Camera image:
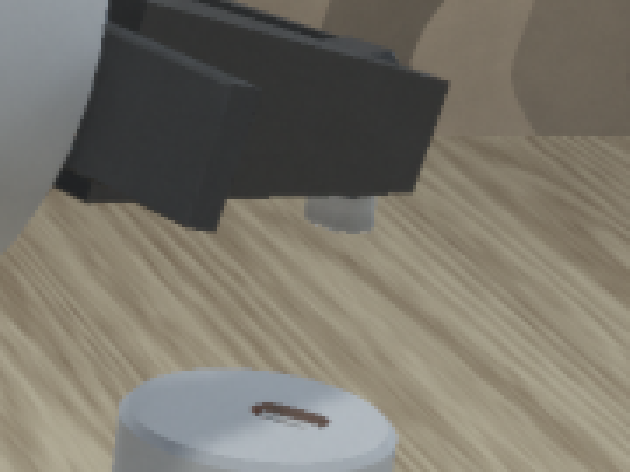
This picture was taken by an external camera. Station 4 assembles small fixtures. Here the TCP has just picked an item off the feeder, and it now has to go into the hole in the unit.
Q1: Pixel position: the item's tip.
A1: [338, 224]
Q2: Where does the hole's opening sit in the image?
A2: [290, 415]
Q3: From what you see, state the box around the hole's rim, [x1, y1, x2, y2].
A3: [250, 402, 330, 428]
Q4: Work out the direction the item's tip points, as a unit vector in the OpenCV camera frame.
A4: [-0.03, 0.90, 0.43]
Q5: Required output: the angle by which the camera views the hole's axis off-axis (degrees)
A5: 69.9°
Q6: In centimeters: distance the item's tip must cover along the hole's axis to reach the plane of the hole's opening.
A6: 2.87 cm
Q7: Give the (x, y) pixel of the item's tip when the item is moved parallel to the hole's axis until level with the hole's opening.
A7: [314, 396]
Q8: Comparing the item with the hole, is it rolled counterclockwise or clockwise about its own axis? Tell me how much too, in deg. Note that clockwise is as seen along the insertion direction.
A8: clockwise, 24.8°
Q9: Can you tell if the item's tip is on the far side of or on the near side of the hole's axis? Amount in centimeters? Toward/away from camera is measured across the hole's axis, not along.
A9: far side, 1.00 cm
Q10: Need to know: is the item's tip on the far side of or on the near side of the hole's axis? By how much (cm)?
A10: far side, 1.00 cm
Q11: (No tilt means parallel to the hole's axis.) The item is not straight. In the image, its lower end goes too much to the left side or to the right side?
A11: right
